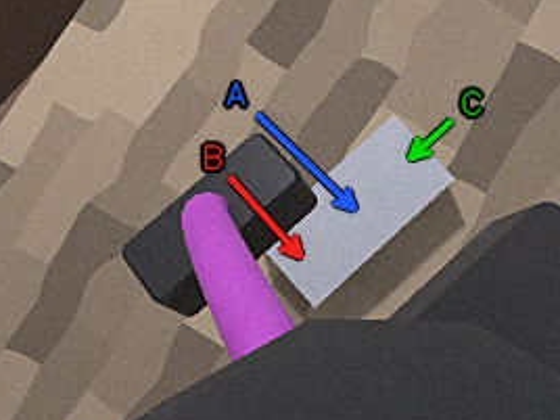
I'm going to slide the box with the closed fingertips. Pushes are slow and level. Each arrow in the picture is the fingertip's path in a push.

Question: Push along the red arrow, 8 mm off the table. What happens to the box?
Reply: It slides, and turns counterclockwise by about 20° (seen from above).
